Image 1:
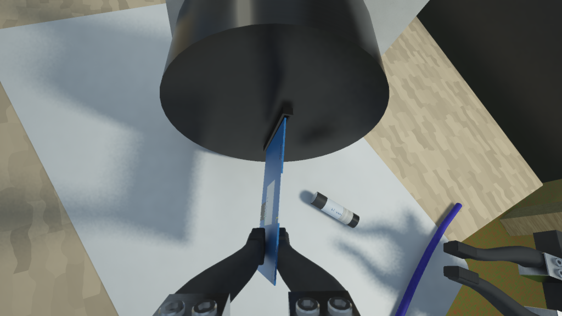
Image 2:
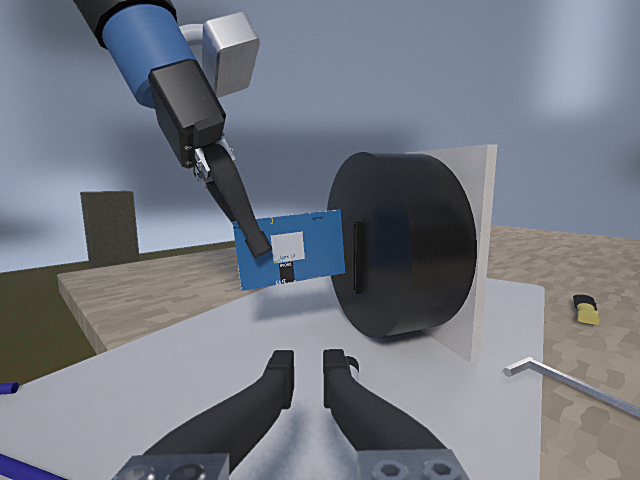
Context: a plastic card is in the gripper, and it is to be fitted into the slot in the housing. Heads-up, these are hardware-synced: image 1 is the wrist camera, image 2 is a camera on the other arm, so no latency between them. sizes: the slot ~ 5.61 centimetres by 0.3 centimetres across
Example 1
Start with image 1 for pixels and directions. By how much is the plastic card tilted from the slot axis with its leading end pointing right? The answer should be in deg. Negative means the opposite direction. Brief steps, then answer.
Leading end at (274, 136)
50 mm back along its center line: (268, 209)
If it were straight, that would be at (275, 209)
The difference has a component of 6.3 px left
At about 1.65 px/mm, that's 6.3 / 1.65 = 3.8 mm
Its tail end leans asin(3.8 / 50) = 4° that way, so its leading end points right
Answer: +4
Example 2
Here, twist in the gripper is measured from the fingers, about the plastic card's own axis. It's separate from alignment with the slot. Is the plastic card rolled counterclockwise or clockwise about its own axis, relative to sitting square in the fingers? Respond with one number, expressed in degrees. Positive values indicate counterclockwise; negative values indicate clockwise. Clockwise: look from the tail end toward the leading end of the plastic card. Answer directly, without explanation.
-14
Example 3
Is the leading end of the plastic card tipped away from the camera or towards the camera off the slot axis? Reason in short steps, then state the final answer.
If it were straight, the plastic card would be seen about 61° from end-on
It's seen about 65° from end-on
Its tail end leans 65 - 61 = 4° away from the camera, so its leading end points towards the camera
Answer: towards
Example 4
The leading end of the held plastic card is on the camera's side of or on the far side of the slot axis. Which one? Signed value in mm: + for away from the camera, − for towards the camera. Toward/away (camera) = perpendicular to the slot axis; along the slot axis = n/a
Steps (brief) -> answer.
Image 1: leading end at (274, 136), slot at (276, 136)
Image 2: leading end at (342, 241), slot at (354, 258)
Let g be the gap along the axis, d the offset away from image 1's camera, and s the offset to the right in image 1
s ≈ -1.0 mm
In image 1 it looks 0.0 mm out along the axis: 0.87 g + 0.49 d = 0.0
In image 2 it looks -14.8 mm across the axis (down is positive): 1.0 d = -14.8
Solving: g = 8.3 mm, d = -14.8 mm
Answer: -14.8
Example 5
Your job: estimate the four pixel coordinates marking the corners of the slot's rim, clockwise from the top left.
(284, 115), (289, 116), (269, 151), (266, 151)
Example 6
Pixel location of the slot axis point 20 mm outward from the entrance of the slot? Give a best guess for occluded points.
(276, 160)
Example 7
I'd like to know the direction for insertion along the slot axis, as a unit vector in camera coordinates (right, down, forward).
[-0.02, -0.92, 0.40]
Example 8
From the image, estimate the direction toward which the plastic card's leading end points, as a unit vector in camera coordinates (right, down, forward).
[0.06, -0.94, 0.34]
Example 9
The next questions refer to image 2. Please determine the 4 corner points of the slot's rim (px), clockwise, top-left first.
(353, 224), (355, 225), (354, 291), (352, 290)
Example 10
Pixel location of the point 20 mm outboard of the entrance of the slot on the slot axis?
(331, 260)
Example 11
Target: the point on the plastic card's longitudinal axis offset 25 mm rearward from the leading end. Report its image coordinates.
(314, 245)
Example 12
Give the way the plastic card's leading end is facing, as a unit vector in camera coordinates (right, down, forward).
[0.95, -0.13, 0.30]
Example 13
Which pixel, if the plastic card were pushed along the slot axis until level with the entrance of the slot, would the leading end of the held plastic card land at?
(351, 240)
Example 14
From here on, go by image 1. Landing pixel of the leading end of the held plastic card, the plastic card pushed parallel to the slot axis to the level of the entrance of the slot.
(274, 126)
